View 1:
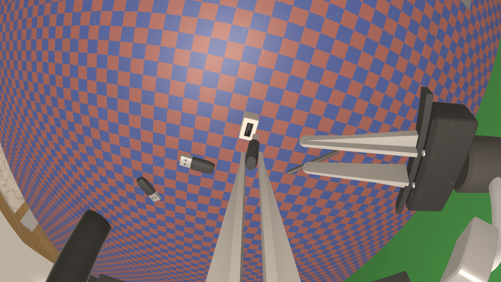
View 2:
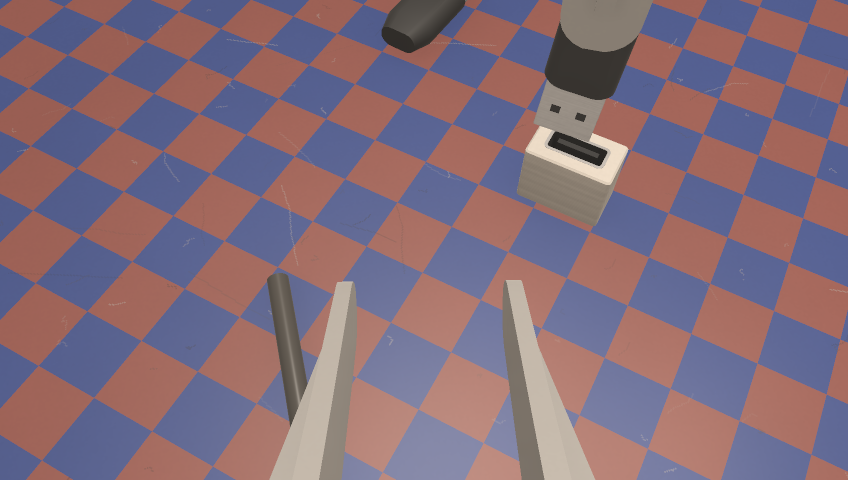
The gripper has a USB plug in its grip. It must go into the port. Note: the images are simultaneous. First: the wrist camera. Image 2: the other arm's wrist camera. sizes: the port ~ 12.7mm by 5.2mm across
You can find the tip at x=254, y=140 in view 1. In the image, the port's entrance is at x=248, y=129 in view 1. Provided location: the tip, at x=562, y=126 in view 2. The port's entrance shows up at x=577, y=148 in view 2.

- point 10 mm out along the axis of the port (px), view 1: x=248, y=135
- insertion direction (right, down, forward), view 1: [0.00, -0.49, 0.87]
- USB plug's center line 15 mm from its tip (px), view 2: x=583, y=69
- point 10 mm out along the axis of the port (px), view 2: x=586, y=116
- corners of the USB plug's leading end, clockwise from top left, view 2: x=538, y=110, x=592, y=129, x=588, y=143, x=532, y=124
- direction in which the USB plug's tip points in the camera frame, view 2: [-0.13, 0.62, 0.78]
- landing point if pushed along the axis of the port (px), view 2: x=554, y=161
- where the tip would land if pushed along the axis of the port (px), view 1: x=254, y=134
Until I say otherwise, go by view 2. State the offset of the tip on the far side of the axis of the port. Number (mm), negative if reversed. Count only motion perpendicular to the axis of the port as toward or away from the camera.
-5.3
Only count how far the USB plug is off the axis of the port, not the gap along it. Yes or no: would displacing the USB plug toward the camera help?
No
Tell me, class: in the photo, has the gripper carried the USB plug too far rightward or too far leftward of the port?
It has carried it too far leftward.
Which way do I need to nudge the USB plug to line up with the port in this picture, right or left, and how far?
Right, 4.2 mm
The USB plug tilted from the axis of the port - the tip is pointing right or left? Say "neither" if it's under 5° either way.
neither
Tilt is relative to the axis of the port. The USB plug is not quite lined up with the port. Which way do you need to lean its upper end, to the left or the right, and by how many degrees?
To the left, 4°
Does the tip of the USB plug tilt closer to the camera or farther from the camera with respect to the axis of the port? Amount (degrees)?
closer, 5°
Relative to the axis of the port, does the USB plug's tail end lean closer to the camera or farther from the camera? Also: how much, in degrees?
farther, 5°
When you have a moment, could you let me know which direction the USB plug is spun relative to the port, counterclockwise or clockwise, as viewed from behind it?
Counterclockwise
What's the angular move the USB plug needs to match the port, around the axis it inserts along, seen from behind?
8 degrees clockwise
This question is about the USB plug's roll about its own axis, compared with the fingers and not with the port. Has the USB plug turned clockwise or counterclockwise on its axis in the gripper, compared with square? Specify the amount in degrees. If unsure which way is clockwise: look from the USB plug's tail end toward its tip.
clockwise, 8°
